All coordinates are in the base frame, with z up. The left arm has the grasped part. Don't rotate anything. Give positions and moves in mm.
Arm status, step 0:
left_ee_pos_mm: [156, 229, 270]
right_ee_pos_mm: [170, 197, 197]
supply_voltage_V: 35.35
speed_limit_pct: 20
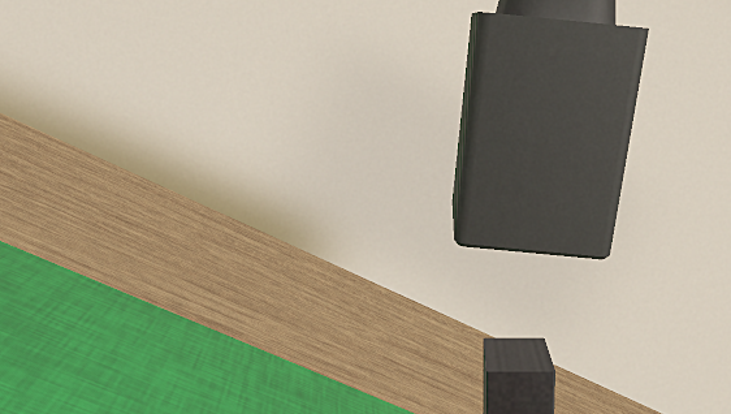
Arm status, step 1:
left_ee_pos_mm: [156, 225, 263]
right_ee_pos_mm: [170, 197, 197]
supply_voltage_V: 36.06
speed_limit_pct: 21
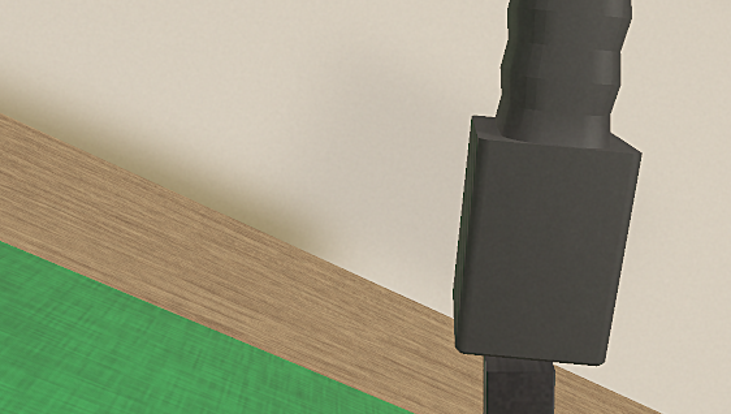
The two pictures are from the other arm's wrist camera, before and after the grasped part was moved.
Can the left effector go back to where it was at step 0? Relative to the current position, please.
[0, 4, 7]

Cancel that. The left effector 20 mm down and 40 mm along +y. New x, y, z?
[156, 265, 243]
